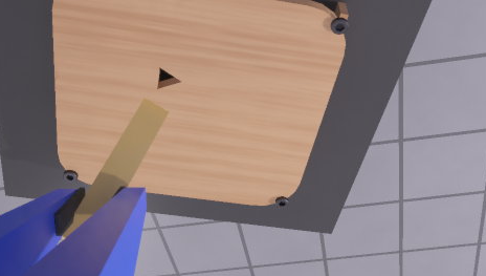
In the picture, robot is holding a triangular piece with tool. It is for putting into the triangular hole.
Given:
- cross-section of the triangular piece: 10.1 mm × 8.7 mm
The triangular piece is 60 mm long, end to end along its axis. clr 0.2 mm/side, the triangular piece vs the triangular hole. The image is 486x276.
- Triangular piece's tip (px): (154, 108)
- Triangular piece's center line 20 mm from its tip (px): (131, 149)
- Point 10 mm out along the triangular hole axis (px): (163, 95)
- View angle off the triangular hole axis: 37°
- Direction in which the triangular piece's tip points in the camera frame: [0.30, -0.71, 0.64]
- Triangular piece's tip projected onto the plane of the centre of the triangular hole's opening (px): (161, 75)
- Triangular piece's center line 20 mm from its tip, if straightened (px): (147, 146)

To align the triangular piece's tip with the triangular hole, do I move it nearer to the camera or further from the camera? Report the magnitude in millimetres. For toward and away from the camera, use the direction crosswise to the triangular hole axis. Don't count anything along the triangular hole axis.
1.5 mm further

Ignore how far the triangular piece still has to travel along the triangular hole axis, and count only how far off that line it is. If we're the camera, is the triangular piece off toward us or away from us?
toward us

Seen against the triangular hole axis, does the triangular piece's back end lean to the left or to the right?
Left

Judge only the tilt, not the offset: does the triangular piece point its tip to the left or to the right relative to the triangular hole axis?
Right

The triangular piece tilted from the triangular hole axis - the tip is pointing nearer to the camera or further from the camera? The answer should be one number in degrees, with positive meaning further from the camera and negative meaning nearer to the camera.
-11

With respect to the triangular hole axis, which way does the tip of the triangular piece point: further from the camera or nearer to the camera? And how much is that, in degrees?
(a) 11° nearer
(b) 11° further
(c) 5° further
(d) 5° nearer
a

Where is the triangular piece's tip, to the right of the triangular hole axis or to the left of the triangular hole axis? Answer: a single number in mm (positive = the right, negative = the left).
-2.2

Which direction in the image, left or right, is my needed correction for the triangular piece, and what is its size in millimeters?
Right, 2.2 mm

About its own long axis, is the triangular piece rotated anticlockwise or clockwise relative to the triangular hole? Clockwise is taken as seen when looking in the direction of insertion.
Anticlockwise

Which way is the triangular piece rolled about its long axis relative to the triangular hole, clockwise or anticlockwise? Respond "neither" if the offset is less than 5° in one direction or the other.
Anticlockwise
